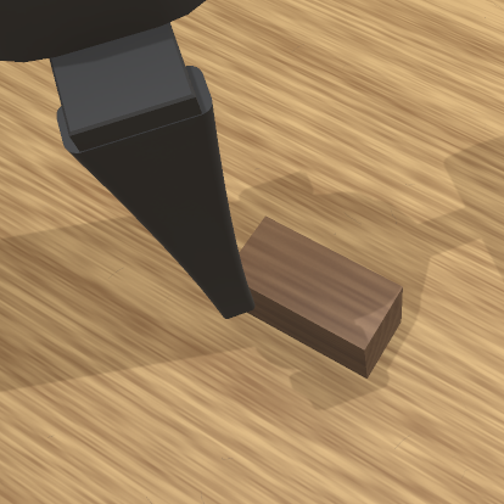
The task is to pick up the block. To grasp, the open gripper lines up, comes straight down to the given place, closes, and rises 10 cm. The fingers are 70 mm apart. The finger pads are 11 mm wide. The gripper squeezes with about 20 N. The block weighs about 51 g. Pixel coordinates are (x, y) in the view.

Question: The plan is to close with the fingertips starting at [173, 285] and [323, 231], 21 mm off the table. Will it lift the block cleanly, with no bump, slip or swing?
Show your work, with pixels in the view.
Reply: Way in: clear.
The fingers overlap it by 20 mm from their tips.
They meet a corner or a slope.
That's too steep for friction to hold.
Answer: No.
